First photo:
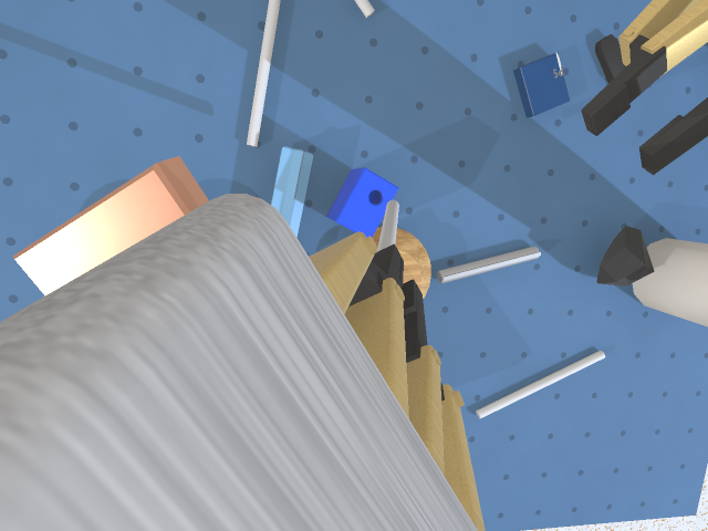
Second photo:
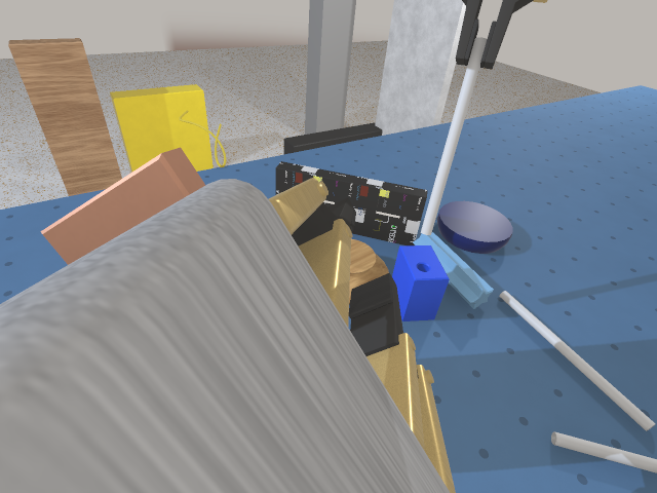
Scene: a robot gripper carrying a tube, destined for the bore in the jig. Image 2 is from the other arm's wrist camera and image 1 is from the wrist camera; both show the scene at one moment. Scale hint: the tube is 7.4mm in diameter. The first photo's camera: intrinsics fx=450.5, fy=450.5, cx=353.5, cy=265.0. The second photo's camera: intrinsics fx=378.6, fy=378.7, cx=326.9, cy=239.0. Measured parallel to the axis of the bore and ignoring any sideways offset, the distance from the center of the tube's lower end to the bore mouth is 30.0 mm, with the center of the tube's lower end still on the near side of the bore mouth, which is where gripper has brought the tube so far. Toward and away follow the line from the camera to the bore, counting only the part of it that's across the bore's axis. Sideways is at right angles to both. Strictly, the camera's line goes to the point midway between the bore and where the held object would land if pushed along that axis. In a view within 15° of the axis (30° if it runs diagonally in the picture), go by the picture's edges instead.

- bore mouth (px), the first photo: x=375, y=197
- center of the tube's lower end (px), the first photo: x=392, y=206
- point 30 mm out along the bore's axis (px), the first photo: x=388, y=198
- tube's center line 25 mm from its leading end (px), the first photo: x=391, y=217
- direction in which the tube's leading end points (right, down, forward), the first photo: [0.12, -0.37, 0.92]
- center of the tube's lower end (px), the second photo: x=425, y=233
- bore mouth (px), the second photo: x=423, y=267
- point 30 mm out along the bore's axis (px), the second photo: x=433, y=235
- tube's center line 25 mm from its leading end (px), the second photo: x=435, y=199
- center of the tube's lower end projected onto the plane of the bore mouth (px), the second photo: x=416, y=265
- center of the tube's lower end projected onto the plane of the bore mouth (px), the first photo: x=380, y=203
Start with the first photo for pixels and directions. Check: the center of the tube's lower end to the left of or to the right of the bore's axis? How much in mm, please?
2.9 mm right
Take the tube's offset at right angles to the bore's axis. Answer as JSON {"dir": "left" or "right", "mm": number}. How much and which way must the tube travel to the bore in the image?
{"dir": "left", "mm": 2.9}
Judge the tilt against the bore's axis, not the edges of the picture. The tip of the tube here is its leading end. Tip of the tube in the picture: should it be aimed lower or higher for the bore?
lower
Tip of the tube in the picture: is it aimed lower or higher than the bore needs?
higher
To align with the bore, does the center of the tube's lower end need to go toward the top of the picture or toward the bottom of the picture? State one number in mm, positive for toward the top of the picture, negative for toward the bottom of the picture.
4.4
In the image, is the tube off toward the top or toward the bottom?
Bottom
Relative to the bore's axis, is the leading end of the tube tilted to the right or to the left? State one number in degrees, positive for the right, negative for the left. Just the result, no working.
18
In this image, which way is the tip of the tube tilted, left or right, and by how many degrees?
Right, 18 degrees
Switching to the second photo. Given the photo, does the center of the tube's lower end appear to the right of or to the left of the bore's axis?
left
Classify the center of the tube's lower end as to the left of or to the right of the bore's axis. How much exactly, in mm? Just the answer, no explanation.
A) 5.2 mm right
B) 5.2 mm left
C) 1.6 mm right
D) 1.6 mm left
B
